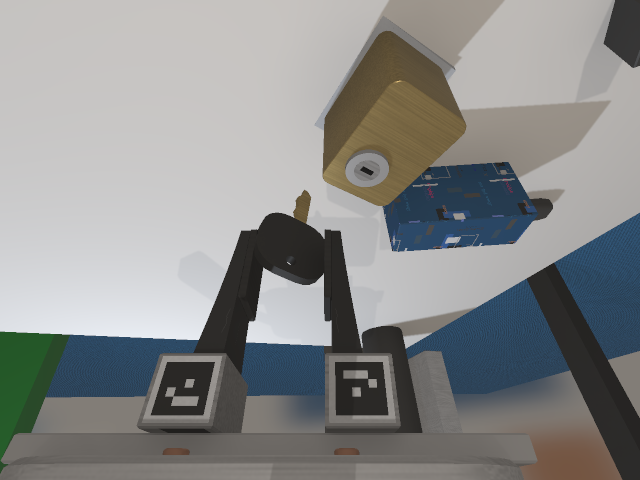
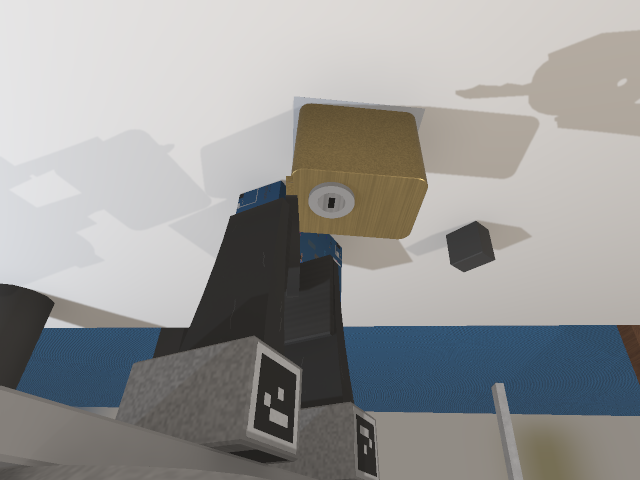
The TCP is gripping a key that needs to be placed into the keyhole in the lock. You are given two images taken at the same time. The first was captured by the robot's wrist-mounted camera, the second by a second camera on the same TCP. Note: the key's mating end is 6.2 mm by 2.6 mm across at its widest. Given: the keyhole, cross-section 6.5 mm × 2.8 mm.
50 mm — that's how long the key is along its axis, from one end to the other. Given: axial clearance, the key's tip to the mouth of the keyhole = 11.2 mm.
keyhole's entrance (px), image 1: (367, 171)
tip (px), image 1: (304, 192)
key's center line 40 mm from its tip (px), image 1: (290, 254)
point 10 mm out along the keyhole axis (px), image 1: (368, 185)
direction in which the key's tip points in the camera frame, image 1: [0.07, -0.67, 0.74]
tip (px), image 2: (289, 178)
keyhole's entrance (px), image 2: (331, 202)
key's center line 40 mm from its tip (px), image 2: (292, 255)
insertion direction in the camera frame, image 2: [0.03, -0.77, 0.63]
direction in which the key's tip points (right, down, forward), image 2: [-0.10, -0.68, 0.72]
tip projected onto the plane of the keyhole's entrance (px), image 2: (291, 158)
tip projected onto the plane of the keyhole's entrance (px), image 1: (306, 176)
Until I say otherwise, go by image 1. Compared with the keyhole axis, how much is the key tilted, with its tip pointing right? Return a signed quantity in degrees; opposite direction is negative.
+3
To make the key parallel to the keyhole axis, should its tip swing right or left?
left
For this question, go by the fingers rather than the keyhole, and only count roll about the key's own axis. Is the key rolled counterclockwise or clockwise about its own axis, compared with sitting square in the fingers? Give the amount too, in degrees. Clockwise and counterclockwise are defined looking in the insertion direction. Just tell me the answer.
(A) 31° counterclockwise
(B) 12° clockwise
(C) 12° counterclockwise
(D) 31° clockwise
D
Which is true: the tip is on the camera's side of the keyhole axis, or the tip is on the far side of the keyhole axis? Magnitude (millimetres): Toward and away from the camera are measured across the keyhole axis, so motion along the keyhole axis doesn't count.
far side, 2.7 mm
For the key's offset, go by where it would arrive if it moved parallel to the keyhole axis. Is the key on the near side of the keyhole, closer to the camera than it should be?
No
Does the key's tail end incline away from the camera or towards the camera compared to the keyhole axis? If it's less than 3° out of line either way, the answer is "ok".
towards
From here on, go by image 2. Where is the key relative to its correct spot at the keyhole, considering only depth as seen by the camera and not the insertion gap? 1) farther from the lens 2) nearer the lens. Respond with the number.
2
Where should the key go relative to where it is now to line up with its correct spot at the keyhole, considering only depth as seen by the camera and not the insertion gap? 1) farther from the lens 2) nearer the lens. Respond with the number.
1
